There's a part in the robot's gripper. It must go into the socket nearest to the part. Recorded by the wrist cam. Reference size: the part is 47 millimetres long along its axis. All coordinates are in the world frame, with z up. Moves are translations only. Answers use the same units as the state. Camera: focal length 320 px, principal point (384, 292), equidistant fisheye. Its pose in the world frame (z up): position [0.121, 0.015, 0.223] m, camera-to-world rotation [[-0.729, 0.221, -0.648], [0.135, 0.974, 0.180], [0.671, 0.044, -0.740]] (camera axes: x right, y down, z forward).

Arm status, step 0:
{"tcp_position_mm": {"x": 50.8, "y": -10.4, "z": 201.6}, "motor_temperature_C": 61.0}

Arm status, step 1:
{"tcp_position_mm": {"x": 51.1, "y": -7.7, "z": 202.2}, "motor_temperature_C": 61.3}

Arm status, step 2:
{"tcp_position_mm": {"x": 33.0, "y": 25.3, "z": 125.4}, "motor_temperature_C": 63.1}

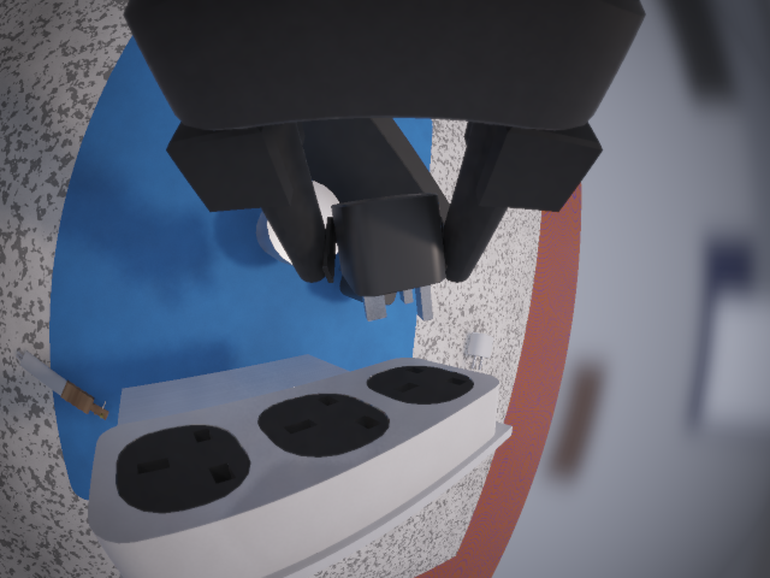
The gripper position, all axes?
{"x": 33.0, "y": 25.3, "z": 125.4}

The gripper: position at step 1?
{"x": 51.1, "y": -7.7, "z": 202.2}
